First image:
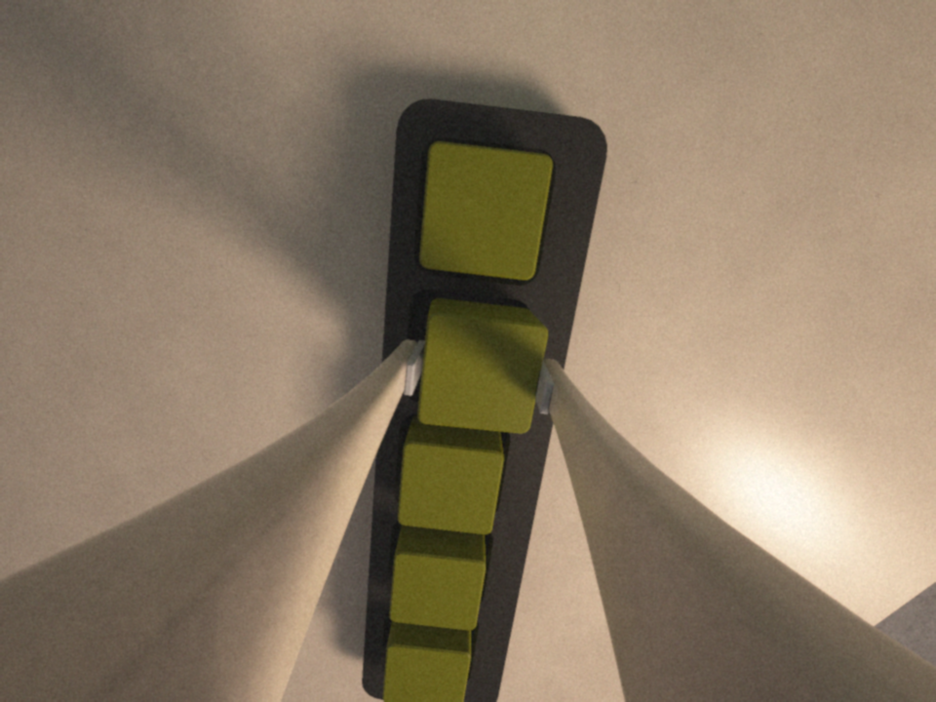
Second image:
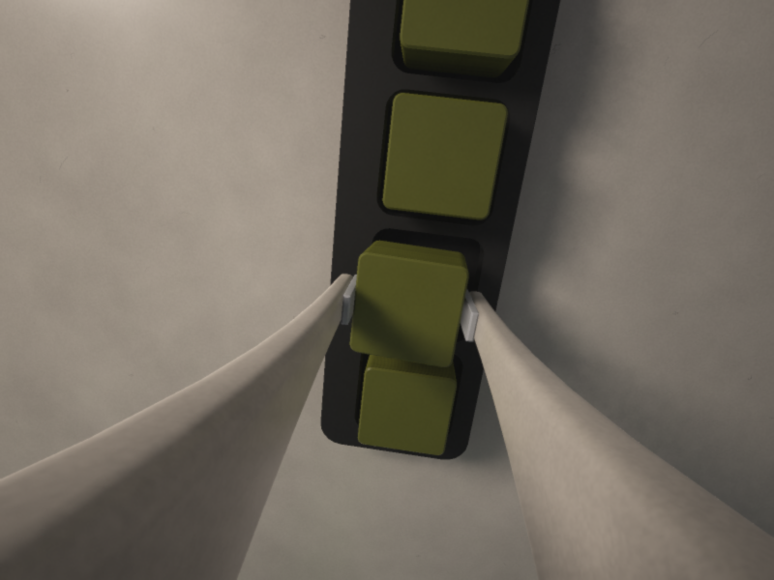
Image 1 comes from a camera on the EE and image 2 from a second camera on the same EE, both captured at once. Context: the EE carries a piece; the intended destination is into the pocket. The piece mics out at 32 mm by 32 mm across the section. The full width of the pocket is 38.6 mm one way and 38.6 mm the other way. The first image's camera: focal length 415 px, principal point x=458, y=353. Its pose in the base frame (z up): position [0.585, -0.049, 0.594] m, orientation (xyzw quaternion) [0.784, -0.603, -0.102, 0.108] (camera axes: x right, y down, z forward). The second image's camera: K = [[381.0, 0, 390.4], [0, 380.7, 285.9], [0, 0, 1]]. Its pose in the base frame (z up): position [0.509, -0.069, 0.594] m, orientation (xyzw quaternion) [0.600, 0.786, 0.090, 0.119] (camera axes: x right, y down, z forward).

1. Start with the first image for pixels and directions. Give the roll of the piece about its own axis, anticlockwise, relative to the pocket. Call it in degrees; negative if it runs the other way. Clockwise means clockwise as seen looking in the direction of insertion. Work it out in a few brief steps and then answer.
Across its leading end, its midline runs from x=428, y=346 to x=522, y=357
Matched to the pocket, that would run from x=428, y=346 to x=522, y=356
So it's rolled about 1° clockwise
Answer: -1

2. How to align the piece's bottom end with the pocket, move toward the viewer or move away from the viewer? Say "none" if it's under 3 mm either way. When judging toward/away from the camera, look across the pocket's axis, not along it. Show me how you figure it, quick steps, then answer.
The first image: leading end at x=475, y=351, pocket at x=465, y=353
The second image: leading end at x=412, y=290, pocket at x=422, y=287
Let g be the gap along the axis, d the offset away from the first image's camera, and s the offset to the right in the first image
s ≈ 3.4 mm
In the first image it looks -0.6 mm out along the axis: 0.29 g + 0.96 d - 0.04 s = -0.6
In the second image it looks 1.0 mm out along the axis: 0.29 g - 0.96 d - 0.02 s = 1.0
Solving: g = 1.0 mm, d = -0.8 mm
Answer: none

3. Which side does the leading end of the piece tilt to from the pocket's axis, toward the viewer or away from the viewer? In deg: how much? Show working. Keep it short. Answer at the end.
If it were straight, the piece would be seen about 17° from end-on
It's seen about 18° from end-on
Its tail end leans 18 - 17 = 1° away from the viewer, so its leading end points toward the viewer
Answer: 1° toward

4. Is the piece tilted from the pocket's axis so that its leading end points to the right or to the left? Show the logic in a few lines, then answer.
Leading end at x=475, y=351
20 mm back along its center line: x=480, y=373
If it were straight, that would be at x=476, y=372
The difference has a component of 4.0 px to the right
At about 3.63 px/mm, that's 4.0 / 3.63 = 1.1 mm
Its tail end leans asin(1.1 / 20) = 3° that way, so its leading end points to the left
Answer: left

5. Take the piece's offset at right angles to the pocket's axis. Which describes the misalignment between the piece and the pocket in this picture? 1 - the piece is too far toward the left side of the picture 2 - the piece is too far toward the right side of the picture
2

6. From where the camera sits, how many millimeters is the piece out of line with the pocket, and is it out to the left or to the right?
3.4 mm, to the right
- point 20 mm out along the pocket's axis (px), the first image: x=464, y=374
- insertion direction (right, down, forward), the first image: [0.03, -0.29, 0.96]
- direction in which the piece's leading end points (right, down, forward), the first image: [-0.03, -0.30, 0.95]
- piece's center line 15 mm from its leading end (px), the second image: x=408, y=303
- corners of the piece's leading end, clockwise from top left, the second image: x=374, y=241, x=464, y=254, x=448, y=337, x=365, y=323
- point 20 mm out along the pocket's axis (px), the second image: x=422, y=306
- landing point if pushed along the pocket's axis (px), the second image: x=412, y=289
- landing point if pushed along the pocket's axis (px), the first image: x=475, y=350
